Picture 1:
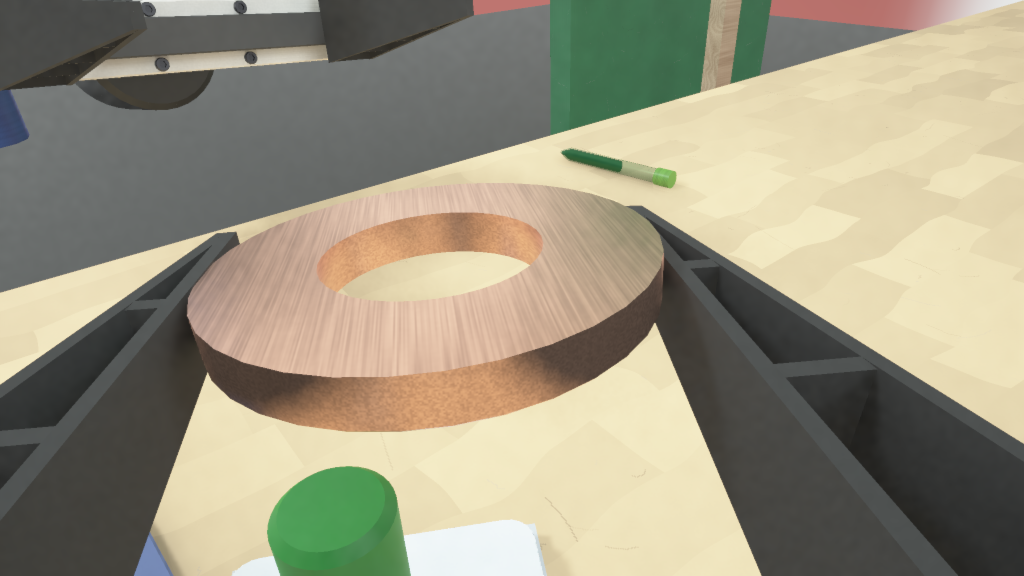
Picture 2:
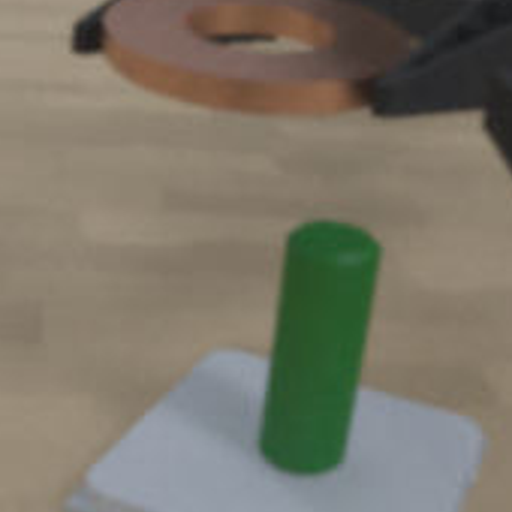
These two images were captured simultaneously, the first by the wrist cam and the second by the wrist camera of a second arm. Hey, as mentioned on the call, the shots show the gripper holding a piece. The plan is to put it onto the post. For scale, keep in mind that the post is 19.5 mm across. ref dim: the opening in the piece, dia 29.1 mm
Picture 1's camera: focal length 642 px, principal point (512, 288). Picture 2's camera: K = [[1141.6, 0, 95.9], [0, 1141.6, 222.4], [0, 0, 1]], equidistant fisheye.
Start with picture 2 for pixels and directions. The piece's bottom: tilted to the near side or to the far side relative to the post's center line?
far side

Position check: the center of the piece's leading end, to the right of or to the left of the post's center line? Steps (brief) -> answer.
Bottom at (255, 57), post at (335, 235)
Gap along the axis ≈ 33.4 mm
Pushed straight on, it lands at (239, 218)
Its miss has a component of 97.6 px left
Scale that way ≈ 4.99 px/mm
Offset = 97.6 / 4.99 = 19.6 mm
=> left

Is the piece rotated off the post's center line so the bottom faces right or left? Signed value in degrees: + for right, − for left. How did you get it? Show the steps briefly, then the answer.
Bottom at (255, 57)
10 mm back along its center line: (259, 7)
If it were straight, that would be at (260, 6)
The difference has a component of 0.0 px right
At about 5.28 px/mm, that's 0.0 / 5.28 = 0.0 mm
Its upper end leans asin(0.0 / 10) = 0° that way
=> 0

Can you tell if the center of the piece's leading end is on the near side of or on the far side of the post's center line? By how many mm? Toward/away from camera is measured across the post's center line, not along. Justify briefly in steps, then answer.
Picture 2: bottom at (255, 57), post at (335, 235)
Picture 1: bottom at (437, 293), post at (331, 506)
Let g be the gap along the axis, d the offset away from picture 2's camera, and s the offset to the right in picture 2
s ≈ -19.6 mm
In picture 2 it looks 31.7 mm out along the axis: 0.93 g + 0.38 d + 0.02 s = 31.7
In picture 1 it looks 21.6 mm out along the axis: 0.69 g - 0.73 d - 0.03 s = 21.6
Solving: g = 33.4 mm, d = 2.8 mm
=> far side, 2.8 mm
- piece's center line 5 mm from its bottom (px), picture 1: (432, 259)
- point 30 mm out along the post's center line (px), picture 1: (289, 346)
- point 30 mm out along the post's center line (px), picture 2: (354, 90)
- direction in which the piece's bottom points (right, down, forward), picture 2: [-0.03, 0.88, 0.47]
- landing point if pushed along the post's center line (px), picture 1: (457, 471)
